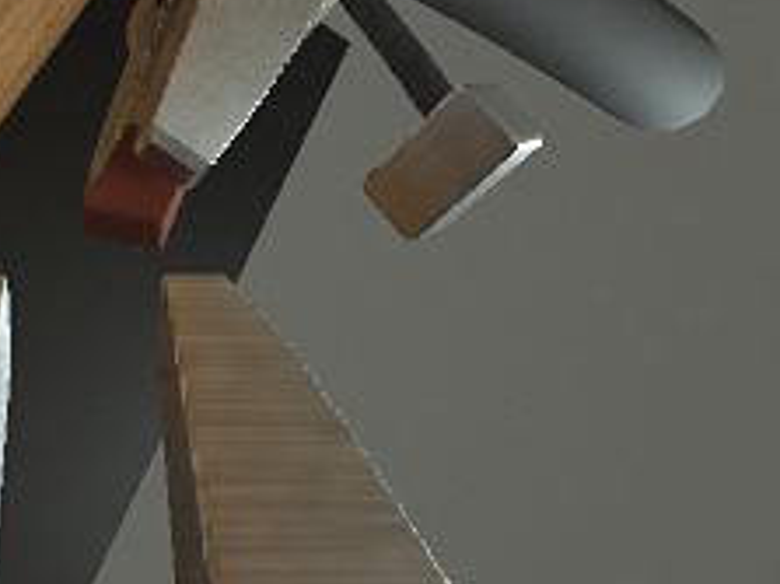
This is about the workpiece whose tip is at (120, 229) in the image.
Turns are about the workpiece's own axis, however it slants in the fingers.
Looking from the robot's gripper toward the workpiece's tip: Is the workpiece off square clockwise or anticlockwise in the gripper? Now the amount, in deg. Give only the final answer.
clockwise, 28°
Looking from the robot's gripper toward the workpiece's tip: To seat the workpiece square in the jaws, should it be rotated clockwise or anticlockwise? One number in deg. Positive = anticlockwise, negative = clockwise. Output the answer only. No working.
28
